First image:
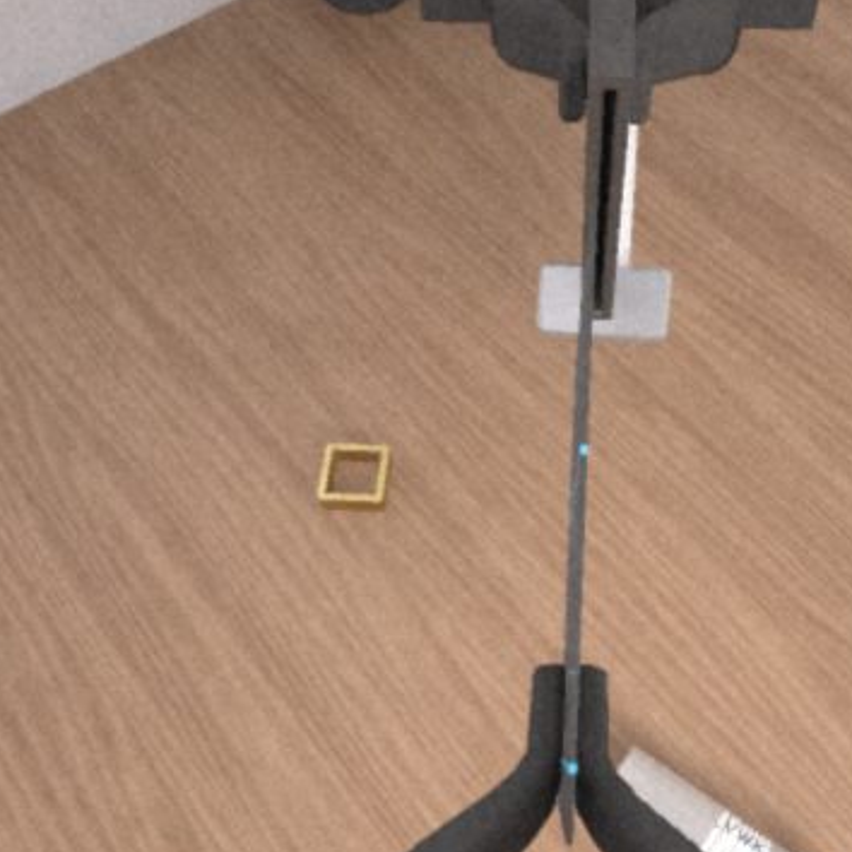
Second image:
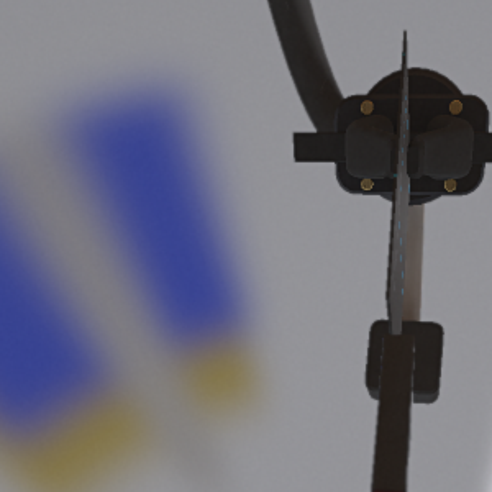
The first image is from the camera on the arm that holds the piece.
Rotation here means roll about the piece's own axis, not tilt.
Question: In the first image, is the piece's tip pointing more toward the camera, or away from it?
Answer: Away
